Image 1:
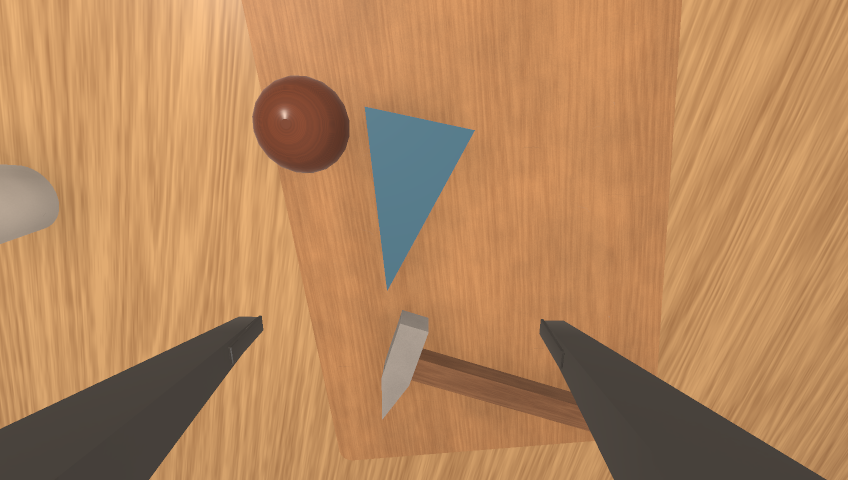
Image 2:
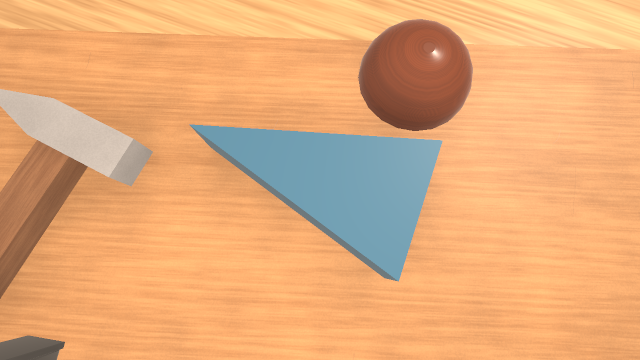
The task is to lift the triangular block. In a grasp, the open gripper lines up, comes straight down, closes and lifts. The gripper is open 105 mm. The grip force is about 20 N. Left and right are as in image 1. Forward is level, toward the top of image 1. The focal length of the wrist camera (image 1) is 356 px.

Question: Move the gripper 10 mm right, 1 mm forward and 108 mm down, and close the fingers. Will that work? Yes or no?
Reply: Yes

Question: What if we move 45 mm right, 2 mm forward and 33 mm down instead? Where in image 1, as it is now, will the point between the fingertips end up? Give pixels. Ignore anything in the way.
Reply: (503, 285)

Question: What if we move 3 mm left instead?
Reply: (393, 324)

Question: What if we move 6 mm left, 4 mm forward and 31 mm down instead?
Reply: (391, 283)

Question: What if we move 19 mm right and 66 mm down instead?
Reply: (443, 266)

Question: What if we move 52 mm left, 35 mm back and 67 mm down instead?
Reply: (322, 321)

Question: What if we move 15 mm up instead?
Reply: (397, 345)

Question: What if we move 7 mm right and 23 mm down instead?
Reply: (420, 298)

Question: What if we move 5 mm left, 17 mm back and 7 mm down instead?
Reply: (391, 352)
